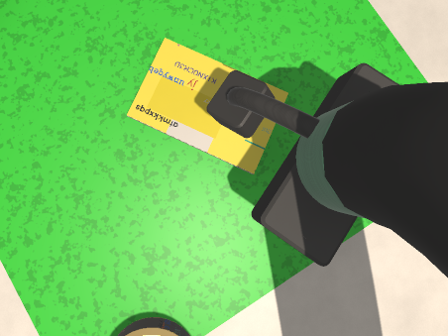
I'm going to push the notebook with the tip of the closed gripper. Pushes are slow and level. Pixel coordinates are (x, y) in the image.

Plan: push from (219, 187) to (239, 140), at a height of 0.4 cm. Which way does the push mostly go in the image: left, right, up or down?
up

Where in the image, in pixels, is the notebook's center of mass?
(207, 104)

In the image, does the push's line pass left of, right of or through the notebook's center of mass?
Right of it

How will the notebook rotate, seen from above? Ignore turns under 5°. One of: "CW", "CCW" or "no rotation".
CCW
